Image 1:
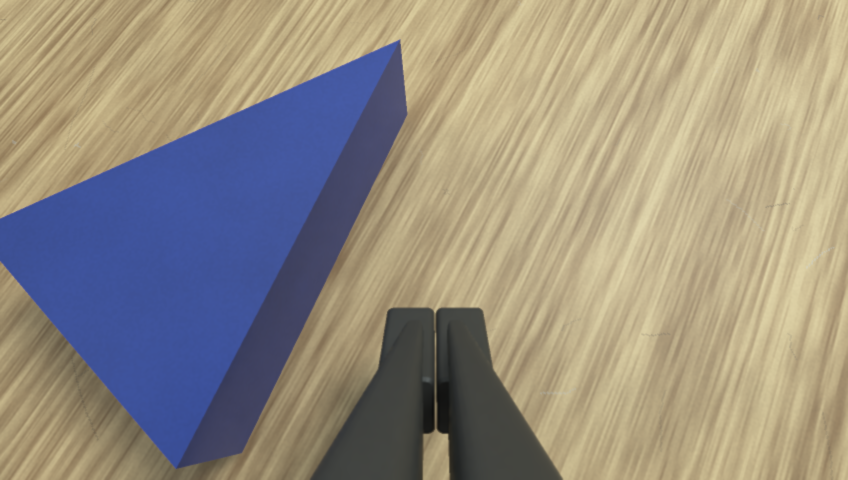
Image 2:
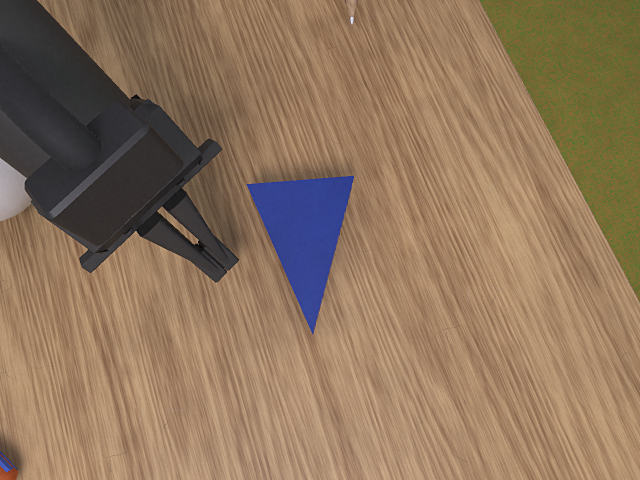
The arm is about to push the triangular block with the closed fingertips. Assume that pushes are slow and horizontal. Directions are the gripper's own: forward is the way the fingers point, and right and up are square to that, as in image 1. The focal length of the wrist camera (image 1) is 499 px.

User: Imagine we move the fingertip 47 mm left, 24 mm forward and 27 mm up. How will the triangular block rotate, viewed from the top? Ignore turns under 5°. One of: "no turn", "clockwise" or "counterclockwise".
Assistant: counterclockwise

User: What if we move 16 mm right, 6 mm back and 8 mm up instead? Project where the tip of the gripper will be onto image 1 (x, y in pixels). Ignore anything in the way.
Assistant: (521, 313)

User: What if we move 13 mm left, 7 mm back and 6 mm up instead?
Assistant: (363, 325)

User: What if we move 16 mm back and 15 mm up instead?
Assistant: (435, 310)

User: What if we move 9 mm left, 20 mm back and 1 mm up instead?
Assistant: (380, 397)
